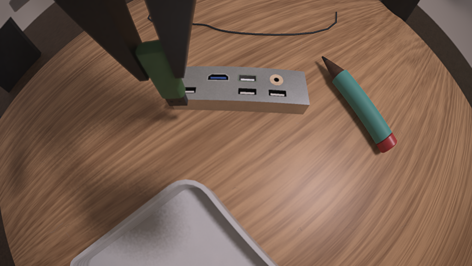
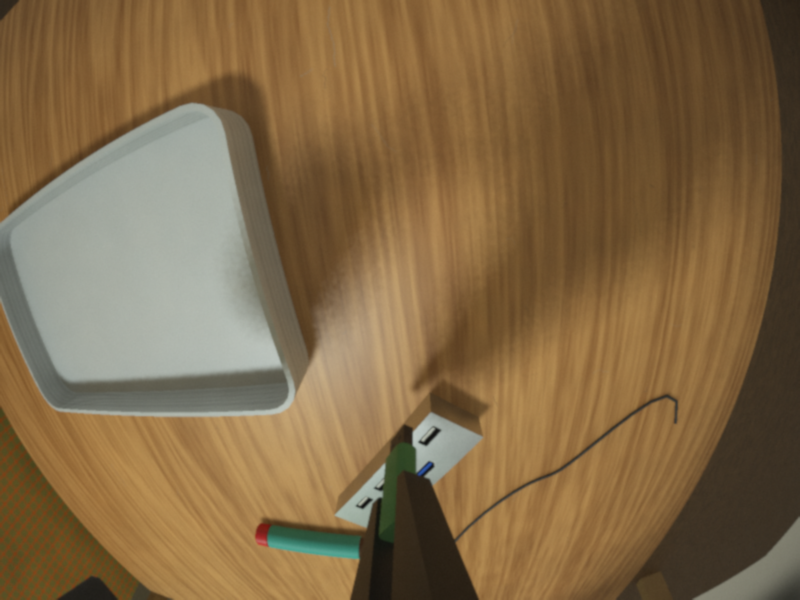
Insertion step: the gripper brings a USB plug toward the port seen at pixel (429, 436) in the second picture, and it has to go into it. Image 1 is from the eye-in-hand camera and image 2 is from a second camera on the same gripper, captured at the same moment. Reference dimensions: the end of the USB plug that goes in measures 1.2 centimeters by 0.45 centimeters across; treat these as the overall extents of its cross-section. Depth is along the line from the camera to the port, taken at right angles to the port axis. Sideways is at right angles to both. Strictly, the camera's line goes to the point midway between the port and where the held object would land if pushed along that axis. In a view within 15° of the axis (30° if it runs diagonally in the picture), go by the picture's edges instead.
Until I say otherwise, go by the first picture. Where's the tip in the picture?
(178, 102)
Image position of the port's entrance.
(187, 90)
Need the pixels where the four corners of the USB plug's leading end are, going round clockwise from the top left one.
(170, 100), (188, 99), (187, 105), (169, 106)
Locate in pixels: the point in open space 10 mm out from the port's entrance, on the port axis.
(184, 81)
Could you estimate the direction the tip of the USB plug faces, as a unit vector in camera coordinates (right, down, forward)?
[-0.01, 0.36, 0.93]
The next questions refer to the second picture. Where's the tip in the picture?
(401, 434)
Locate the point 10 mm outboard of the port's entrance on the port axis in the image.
(430, 451)
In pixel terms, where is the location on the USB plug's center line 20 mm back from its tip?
(400, 469)
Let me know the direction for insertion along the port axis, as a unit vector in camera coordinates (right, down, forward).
[0.03, -0.36, 0.93]
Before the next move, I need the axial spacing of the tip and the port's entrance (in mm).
9 mm
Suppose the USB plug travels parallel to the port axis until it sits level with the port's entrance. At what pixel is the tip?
(402, 421)
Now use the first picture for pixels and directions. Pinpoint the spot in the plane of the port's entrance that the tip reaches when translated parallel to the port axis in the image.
(182, 109)
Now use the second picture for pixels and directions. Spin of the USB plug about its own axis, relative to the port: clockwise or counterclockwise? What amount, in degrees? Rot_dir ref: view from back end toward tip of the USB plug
counterclockwise, 2.6°
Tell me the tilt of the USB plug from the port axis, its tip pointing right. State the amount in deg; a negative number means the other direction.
0.0
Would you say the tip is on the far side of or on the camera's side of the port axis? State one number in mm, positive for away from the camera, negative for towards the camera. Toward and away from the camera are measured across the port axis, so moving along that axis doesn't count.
-9
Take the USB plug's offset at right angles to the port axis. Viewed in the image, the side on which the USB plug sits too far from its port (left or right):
Left
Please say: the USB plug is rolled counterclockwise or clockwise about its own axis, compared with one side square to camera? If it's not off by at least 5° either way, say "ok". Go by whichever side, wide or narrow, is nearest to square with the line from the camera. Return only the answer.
clockwise
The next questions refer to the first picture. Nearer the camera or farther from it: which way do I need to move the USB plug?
Farther from it.
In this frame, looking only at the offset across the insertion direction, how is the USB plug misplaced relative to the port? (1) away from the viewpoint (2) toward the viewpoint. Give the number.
2
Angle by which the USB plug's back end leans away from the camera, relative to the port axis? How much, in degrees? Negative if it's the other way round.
0.0
